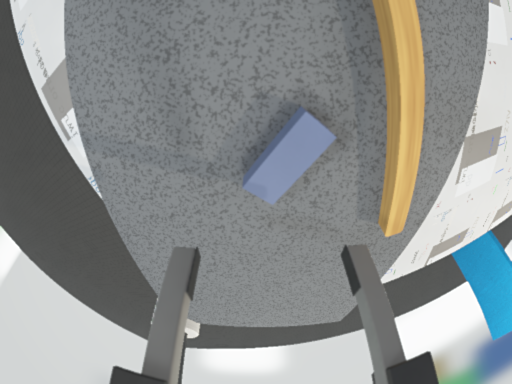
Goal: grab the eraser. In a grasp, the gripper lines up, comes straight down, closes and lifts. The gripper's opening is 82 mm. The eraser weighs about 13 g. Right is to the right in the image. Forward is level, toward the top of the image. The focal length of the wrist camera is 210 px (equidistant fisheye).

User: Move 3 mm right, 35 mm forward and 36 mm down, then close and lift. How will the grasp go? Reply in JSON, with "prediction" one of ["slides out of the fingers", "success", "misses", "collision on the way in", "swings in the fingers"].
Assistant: {"prediction": "success"}

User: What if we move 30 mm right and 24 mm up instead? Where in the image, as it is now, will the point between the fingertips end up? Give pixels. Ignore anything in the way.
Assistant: [335, 287]

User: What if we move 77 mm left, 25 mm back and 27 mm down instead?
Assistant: [168, 241]

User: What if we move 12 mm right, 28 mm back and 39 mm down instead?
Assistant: [283, 233]

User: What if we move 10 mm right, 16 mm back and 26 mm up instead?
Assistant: [292, 306]

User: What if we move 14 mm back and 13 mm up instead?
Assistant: [272, 286]

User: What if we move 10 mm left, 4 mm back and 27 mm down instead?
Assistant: [254, 224]
